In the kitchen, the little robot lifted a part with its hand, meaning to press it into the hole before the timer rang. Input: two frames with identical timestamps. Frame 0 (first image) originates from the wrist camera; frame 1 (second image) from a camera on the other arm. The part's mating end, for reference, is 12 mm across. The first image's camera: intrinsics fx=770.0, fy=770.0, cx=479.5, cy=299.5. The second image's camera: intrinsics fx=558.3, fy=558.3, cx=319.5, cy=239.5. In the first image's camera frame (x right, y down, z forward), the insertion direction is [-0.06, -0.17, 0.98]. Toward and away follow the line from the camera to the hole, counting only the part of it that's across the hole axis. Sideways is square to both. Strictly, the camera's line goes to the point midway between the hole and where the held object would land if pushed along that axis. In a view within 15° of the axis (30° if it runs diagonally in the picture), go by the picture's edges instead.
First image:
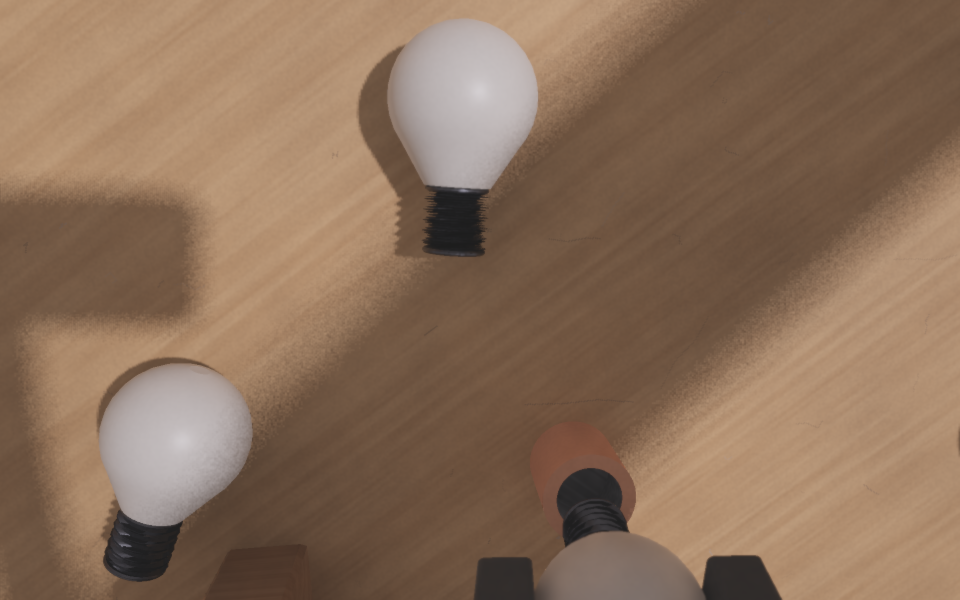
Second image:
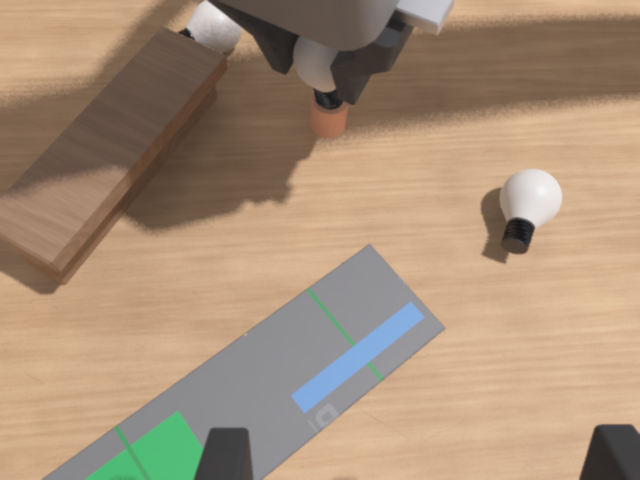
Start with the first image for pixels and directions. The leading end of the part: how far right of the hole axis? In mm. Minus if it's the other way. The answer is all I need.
-1.4
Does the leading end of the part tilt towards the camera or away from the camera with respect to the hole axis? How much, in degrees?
towards, 3°
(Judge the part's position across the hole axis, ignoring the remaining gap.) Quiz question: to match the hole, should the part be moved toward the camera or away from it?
Toward it
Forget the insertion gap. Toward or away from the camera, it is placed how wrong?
Too far away from the camera
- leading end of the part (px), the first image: [593, 525]
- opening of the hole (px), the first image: [589, 499]
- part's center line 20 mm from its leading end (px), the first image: [611, 593]
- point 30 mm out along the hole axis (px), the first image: [630, 585]
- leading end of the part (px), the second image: [327, 98]
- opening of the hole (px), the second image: [330, 99]
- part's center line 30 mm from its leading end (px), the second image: [324, 52]
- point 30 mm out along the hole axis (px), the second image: [334, 52]
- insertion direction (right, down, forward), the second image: [-0.05, 0.44, 0.90]
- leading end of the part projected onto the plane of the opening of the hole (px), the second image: [326, 103]
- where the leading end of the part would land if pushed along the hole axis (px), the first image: [589, 515]
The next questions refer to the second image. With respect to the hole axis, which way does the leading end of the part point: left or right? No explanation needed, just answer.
right
